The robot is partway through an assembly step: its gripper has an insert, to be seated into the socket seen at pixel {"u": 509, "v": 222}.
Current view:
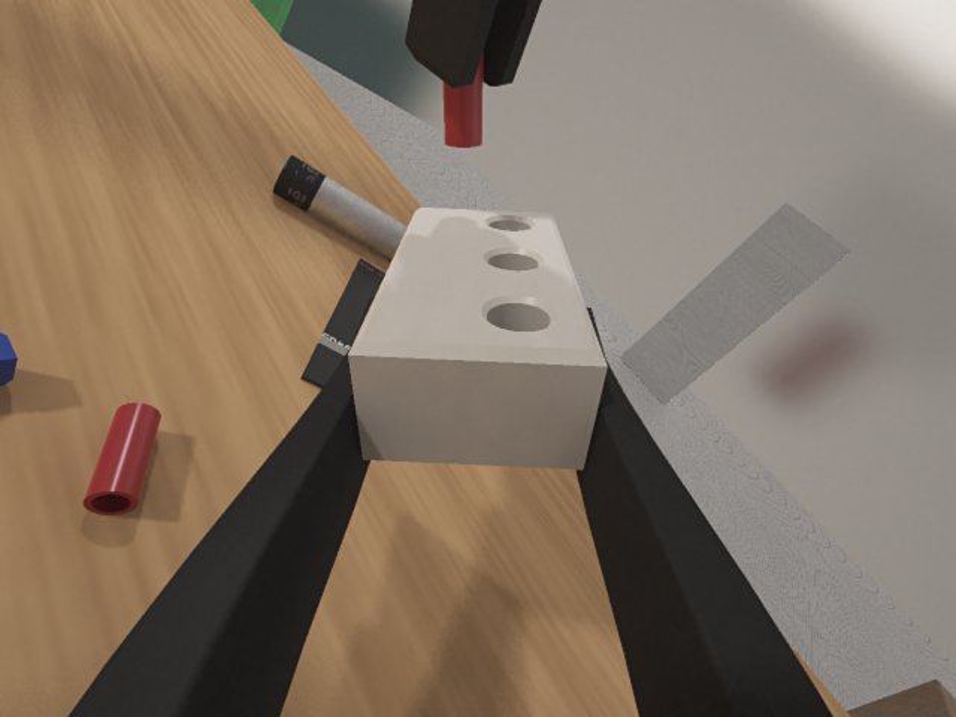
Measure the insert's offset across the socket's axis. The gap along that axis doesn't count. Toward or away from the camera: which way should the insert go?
Toward the camera
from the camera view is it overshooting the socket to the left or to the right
to the left
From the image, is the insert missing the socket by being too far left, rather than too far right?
Yes
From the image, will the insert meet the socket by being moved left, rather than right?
No
